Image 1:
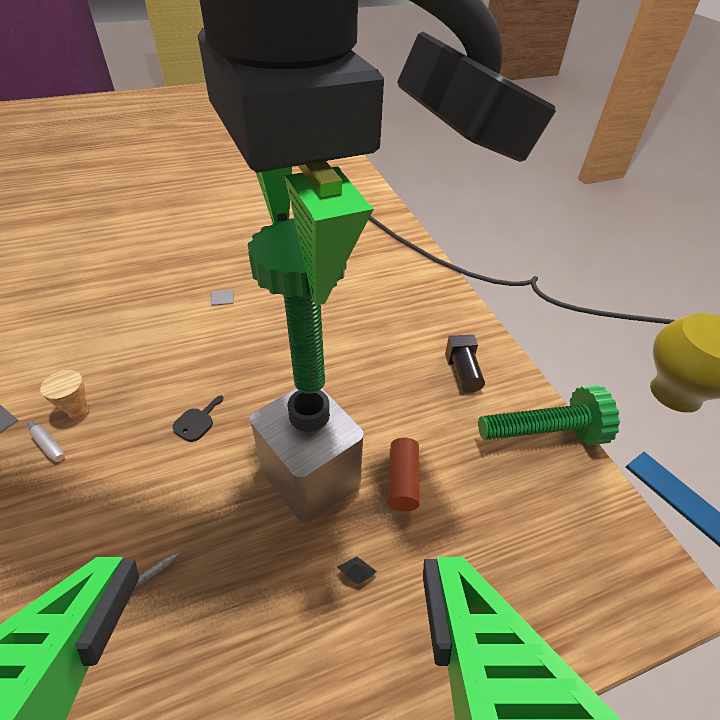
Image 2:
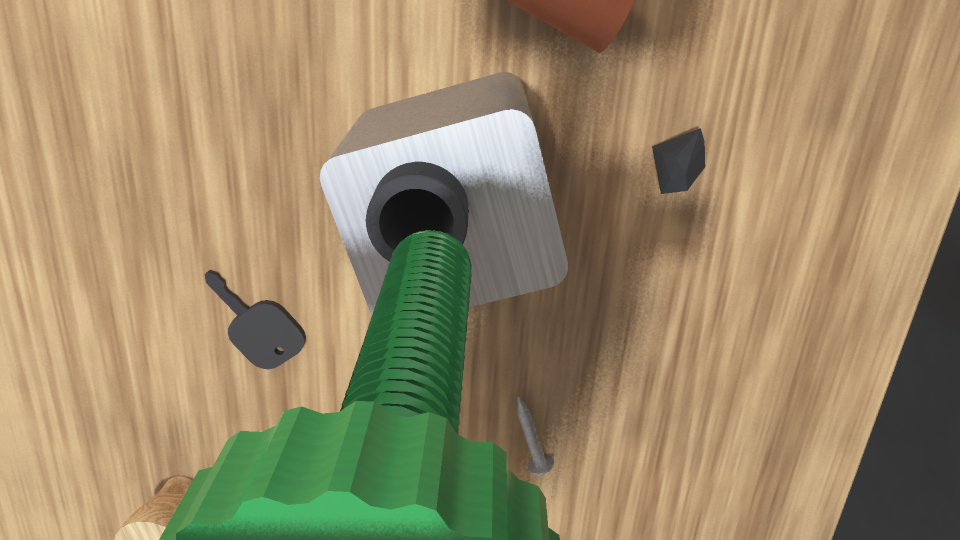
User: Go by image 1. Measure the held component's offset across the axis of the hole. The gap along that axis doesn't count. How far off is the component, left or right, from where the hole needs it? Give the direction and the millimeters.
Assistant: 1.8 mm right
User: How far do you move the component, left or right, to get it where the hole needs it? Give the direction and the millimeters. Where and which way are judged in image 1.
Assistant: 1.8 mm left
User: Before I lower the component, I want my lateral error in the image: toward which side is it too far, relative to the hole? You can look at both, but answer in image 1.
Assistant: The right.
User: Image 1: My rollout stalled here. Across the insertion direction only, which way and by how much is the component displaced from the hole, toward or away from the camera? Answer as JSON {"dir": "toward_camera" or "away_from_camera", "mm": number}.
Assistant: {"dir": "toward_camera", "mm": 5.8}
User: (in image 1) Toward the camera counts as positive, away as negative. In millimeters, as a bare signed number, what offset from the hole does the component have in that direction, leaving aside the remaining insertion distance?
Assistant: 5.8
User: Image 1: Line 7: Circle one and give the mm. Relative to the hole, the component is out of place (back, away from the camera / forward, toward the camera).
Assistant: Forward, toward the camera, 5.8 mm
